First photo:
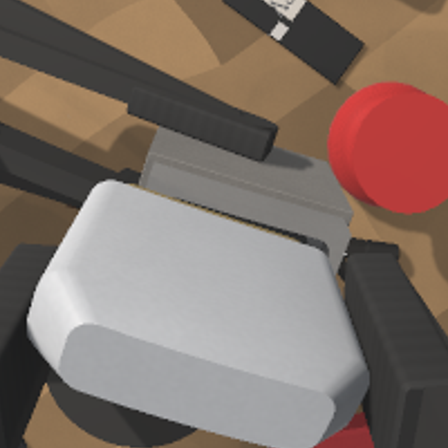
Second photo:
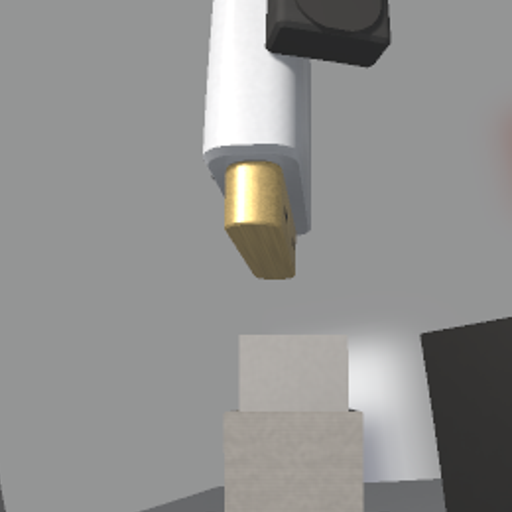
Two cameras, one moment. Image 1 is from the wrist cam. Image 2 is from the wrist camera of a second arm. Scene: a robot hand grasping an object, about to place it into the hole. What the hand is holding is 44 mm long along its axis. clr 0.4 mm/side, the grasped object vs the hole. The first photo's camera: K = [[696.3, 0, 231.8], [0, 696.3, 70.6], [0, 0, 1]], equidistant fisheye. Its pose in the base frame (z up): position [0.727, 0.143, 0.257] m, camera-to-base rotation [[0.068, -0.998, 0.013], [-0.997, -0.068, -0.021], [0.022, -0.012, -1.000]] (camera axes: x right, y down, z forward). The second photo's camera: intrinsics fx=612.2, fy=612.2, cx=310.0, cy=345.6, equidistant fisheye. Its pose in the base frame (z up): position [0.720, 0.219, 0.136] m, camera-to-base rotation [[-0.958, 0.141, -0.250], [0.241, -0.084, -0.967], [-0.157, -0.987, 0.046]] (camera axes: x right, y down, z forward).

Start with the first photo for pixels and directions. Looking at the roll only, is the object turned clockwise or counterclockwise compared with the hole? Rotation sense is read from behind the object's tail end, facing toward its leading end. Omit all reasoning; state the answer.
Clockwise
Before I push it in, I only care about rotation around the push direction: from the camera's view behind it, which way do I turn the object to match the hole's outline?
Counterclockwise
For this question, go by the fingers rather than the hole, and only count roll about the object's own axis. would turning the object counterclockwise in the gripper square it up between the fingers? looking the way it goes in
yes
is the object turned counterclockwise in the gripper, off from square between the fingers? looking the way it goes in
no
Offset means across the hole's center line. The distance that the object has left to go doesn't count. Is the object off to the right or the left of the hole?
It's off to the left.
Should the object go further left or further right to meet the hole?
right
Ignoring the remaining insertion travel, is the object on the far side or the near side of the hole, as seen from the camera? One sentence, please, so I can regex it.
It is on the near side.
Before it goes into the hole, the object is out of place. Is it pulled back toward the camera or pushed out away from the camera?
Pulled back
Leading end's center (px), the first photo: (207, 229)
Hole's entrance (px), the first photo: (241, 237)
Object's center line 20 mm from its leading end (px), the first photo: (204, 287)
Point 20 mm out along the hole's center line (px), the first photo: (244, 288)
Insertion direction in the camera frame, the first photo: [-0.01, -0.15, 0.99]
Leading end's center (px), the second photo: (265, 257)
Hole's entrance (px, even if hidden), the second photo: (296, 348)
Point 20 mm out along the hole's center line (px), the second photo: (296, 209)
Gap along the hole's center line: 11 mm
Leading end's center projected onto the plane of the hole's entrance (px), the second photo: (264, 344)
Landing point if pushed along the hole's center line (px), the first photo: (209, 205)
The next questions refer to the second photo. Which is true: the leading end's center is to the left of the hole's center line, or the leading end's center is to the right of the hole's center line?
Left
